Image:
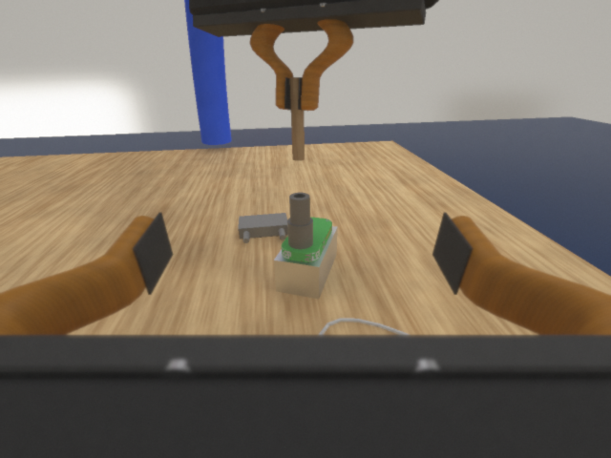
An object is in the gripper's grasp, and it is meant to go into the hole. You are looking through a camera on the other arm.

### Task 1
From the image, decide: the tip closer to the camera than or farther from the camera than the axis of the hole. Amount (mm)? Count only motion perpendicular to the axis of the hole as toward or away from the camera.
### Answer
0.0 mm
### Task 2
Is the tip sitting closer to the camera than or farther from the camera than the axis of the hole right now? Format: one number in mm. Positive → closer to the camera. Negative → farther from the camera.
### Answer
0.0
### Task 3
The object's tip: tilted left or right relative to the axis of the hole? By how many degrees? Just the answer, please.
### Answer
0.0 deg
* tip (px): [298, 159]
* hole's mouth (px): [299, 195]
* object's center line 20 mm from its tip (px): [297, 127]
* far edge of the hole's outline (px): [299, 193]
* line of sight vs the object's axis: 74.8 deg
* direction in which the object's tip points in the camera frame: [0.02, 0.89, 0.45]
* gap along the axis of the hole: 25.0 mm
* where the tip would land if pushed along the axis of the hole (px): [299, 195]
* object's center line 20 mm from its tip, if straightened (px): [297, 127]
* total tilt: 0.0 deg
